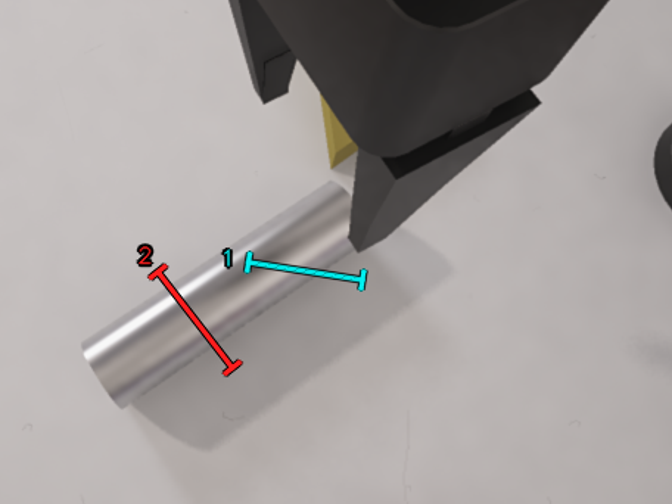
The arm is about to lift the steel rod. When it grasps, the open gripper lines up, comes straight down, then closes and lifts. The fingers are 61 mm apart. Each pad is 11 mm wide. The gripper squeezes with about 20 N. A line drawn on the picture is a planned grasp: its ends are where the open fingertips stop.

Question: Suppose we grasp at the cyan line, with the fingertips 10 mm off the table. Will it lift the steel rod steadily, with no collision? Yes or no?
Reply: No
